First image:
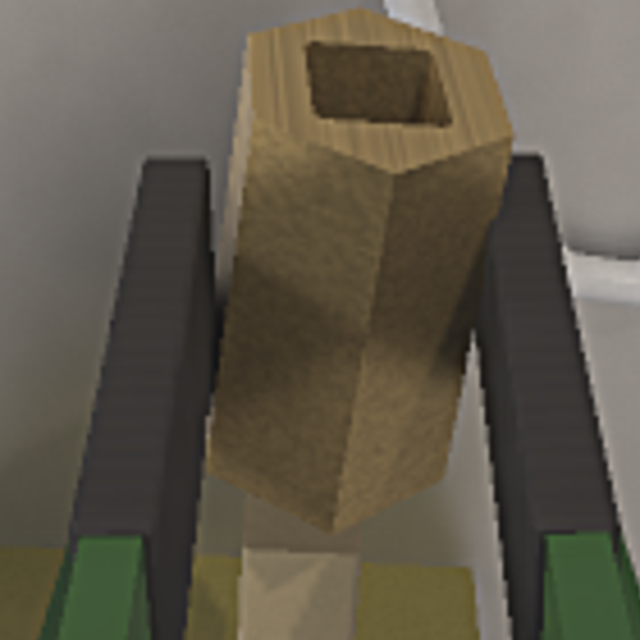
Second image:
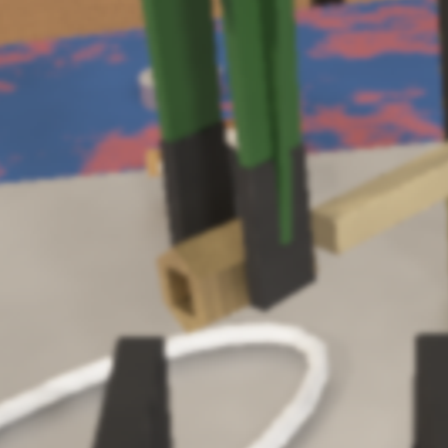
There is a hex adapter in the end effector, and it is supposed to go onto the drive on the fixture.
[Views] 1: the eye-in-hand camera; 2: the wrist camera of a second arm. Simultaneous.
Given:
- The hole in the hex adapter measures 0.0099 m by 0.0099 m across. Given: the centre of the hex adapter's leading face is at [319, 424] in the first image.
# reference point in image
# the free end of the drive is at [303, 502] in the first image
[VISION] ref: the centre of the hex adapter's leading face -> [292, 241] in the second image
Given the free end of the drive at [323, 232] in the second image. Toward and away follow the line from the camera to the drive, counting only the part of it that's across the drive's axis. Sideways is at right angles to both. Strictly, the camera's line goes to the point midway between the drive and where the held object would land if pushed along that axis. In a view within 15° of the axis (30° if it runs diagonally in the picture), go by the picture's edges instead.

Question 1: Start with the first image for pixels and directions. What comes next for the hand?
Tilt the hex adapter's rear end 5 degrees left, pivoting on its leading end. Roll it 5 degrees clockwise, as seen from its rear end. Shift the hex adapter 0.9 mm left and 1.0 mm farther from the camera. Then slide it straight on.
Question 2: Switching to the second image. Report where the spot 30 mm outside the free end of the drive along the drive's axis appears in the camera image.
[227, 281]
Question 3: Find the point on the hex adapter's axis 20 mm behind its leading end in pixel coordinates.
[223, 272]
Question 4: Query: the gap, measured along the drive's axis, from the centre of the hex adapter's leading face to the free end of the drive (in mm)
9.2
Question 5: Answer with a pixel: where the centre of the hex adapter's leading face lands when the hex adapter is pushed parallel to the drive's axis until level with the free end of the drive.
[320, 227]
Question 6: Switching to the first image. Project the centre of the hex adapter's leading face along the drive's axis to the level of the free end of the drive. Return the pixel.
[313, 513]
